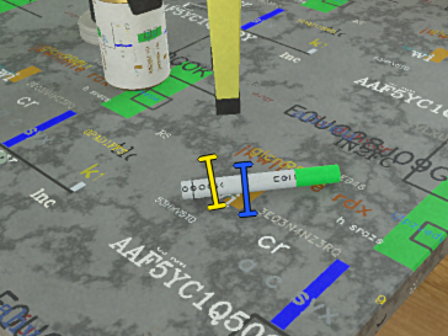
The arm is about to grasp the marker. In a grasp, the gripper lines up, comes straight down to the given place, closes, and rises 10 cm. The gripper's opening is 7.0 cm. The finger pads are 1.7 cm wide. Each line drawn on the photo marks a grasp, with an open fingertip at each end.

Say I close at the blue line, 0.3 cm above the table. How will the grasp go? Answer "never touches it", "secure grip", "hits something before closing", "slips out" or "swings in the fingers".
secure grip
